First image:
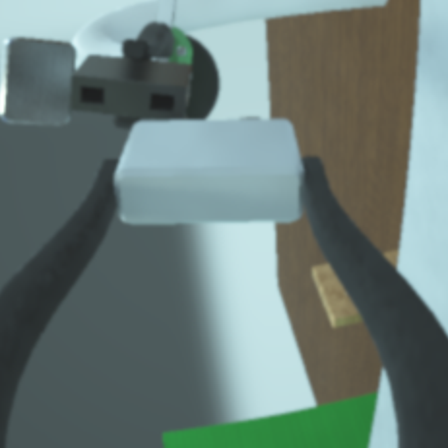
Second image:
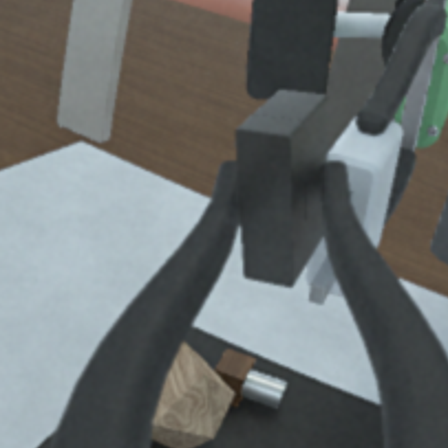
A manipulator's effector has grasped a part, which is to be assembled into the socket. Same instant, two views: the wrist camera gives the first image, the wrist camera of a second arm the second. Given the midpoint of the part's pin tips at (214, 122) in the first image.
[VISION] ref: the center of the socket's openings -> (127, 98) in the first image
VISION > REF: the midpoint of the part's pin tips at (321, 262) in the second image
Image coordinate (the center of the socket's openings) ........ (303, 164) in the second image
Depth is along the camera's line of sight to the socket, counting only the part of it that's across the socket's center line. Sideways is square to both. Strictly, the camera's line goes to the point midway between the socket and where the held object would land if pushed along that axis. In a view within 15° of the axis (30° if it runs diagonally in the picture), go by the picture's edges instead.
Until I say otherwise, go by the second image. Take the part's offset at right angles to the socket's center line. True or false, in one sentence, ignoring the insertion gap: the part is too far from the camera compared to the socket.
True, it is too far from the camera.
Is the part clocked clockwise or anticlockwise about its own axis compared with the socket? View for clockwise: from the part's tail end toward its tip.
anticlockwise
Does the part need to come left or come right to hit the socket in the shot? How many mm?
Left, 17 mm
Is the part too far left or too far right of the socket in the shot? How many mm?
Right, 17 mm
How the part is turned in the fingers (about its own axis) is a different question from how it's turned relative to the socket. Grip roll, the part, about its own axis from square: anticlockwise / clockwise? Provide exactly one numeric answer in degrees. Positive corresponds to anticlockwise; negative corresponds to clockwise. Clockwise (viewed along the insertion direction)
0
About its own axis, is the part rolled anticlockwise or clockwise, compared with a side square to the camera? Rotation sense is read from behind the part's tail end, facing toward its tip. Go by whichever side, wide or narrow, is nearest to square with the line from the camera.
clockwise
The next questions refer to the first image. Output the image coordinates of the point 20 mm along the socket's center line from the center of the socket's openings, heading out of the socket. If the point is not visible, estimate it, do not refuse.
(115, 124)
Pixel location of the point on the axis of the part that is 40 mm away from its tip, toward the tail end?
(210, 184)
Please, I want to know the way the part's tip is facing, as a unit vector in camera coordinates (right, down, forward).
[-0.03, -0.42, 0.91]
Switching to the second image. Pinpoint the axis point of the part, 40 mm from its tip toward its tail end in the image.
(362, 191)
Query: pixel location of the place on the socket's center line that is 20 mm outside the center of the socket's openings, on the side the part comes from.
(329, 132)
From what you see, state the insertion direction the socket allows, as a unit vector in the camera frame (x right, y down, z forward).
[-0.31, 0.41, -0.86]
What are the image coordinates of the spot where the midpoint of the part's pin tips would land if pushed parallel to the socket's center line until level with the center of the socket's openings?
(321, 263)
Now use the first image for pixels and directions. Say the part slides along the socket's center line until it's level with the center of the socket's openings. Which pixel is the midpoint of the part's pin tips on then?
(214, 122)
